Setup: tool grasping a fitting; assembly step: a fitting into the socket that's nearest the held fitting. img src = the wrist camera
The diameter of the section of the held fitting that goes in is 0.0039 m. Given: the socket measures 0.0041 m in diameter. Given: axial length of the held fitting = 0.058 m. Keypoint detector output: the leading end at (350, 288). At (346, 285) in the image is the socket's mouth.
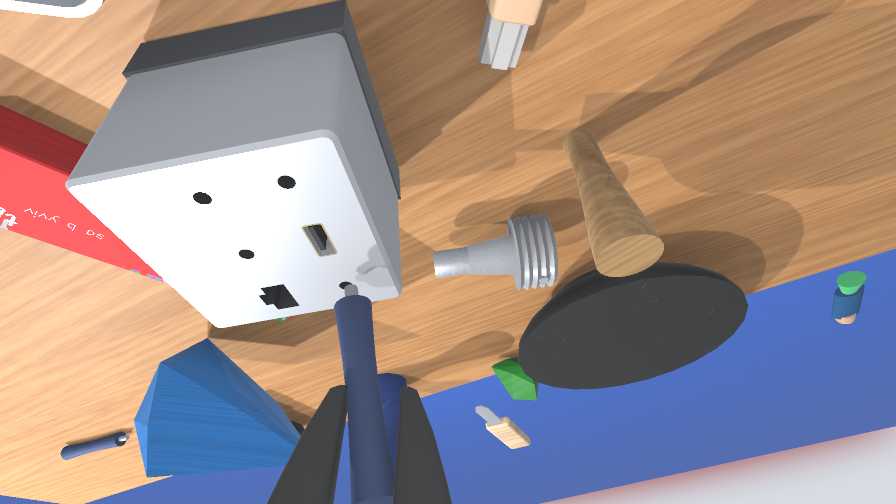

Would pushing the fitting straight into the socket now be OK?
No. Swing the fitting's back end 7° left, pivoting on its leading end. Shift the fitting 1.5 mm left and 3.8 mm away from the camera. Then slide it straight in.
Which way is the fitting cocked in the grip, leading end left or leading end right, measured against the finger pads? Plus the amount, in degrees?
left, 13°
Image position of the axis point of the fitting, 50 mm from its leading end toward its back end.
(371, 465)
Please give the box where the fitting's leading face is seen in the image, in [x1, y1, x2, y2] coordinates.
[344, 284, 357, 292]
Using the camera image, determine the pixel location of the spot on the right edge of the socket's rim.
(352, 285)
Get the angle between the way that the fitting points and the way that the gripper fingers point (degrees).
13°
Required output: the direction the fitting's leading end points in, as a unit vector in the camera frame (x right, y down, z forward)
[-0.22, -0.76, 0.62]
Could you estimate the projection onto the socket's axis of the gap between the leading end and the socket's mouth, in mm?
3.6 mm
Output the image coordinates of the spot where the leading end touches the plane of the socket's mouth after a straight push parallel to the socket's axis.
(351, 278)
